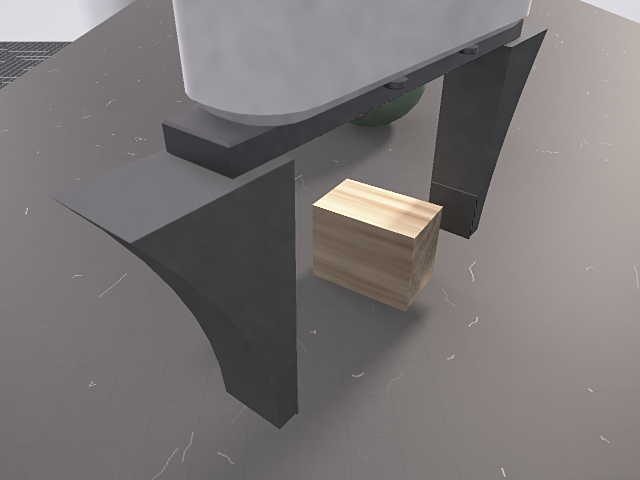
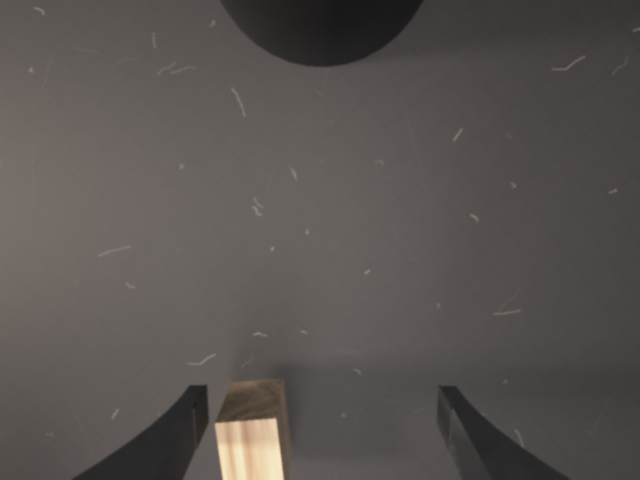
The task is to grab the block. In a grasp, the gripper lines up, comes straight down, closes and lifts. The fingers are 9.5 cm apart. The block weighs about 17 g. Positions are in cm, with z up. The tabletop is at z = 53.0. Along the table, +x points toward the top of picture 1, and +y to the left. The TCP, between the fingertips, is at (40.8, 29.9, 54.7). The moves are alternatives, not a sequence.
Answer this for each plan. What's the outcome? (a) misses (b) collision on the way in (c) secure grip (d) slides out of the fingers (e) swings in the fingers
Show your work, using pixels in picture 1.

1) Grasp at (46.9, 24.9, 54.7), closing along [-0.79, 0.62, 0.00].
Open fingertips: (431, 254) and (528, 162)
Their height above the table: 1.7 cm
Way in: a finger hits the block at (431, 219).
Answer: b

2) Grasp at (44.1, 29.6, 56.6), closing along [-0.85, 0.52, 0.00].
Open fingertips: (303, 262) and (429, 144)
Their height above the table: 3.6 cm
Way in: clear.
Between the pads: nothing. They close 0.5 cm short of it.
Answer: a

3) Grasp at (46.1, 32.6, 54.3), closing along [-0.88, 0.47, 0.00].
Open fingertips: (223, 285) and (348, 172)
Their height above the table: 1.3 cm
Way in: clear.
Between the pads: nothing. They close 0.6 cm to the side of it.
Answer: a

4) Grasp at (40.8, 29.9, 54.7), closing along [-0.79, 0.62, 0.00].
Open fingertips: (271, 394) and (446, 231)
Their height above the table: 1.7 cm
Way in: clear.
The fingers overlap it by 1.3 cm from their tips.
They meet a corner or a slope.
That's too steep for friction to hold.
Answer: d
